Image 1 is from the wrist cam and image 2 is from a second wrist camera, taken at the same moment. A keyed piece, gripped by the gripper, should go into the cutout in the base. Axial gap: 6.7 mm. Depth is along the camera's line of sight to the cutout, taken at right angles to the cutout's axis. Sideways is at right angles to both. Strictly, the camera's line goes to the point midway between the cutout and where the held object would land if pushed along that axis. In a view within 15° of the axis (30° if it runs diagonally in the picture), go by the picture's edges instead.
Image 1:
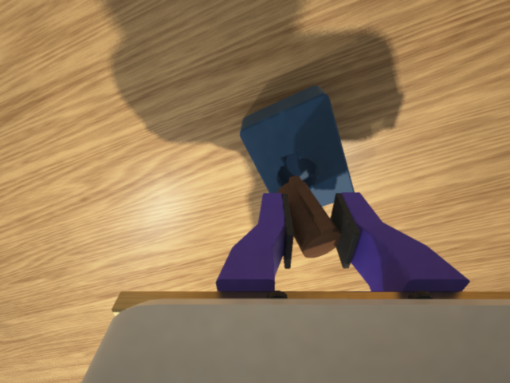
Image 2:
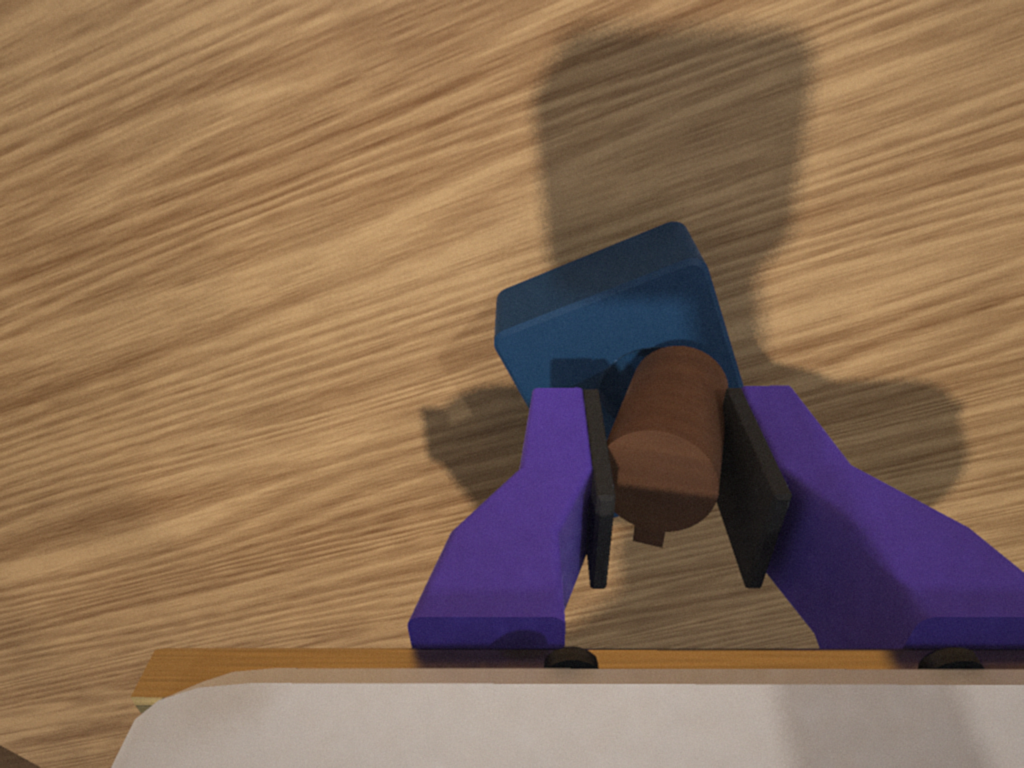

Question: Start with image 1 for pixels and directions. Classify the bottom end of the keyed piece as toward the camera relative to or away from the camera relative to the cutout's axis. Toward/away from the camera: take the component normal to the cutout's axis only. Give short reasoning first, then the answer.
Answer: Image 1: leading end at [291, 193], cutout at [298, 176]
Image 2: leading end at [679, 389], cutout at [649, 391]
Let g be the gap along the axis, d the offset away from image 1's camera, and s the offset to the right in image 1
s ≈ -4.8 mm
In image 1 it looks 7.4 mm out along the axis: 0.54 g + 0.84 d + 0.03 s = 7.4
In image 2 it looks 0.9 mm out along the axis: 0.63 g - 0.78 d - 0.06 s = 0.9
Solving: g = 6.7 mm, d = 4.7 mm
Answer: Away

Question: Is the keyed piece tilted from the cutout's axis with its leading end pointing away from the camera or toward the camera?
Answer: Toward

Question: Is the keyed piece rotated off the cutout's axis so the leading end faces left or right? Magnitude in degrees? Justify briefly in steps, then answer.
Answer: Leading end at [291, 193]
30 mm back along its center line: [322, 245]
If it were straight, that would be at [299, 240]
The difference has a component of 21.7 px right
At about 2.66 px/mm, that's 21.7 / 2.66 = 8.2 mm
Its tail end leans asin(8.2 / 30) = 16° that way, so its leading end points left
Answer: 16° left

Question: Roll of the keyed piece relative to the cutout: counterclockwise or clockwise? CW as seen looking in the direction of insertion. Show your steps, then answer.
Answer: Across its leading end, its midline runs from [275, 197] to [307, 190]
Matched to the cutout, that would run from [276, 202] to [306, 185]
So it's rolled about 23° clockwise
Answer: Clockwise
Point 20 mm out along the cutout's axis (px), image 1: [304, 201]
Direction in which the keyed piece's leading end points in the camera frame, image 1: [-0.30, -0.67, 0.68]
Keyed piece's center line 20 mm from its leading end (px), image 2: [664, 446]
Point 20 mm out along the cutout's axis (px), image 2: [669, 464]
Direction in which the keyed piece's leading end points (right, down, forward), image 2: [0.33, -0.43, 0.84]
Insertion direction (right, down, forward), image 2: [0.01, -0.60, 0.80]
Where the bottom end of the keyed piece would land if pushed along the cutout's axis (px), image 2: [671, 367]
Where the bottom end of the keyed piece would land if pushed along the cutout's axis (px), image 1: [289, 186]
